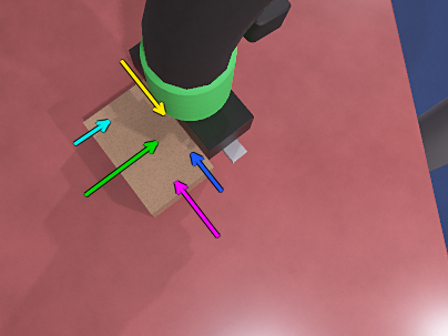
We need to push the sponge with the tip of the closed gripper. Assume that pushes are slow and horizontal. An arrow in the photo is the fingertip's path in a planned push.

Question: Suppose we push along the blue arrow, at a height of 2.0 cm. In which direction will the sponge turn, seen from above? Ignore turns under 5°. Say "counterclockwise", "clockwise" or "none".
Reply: counterclockwise
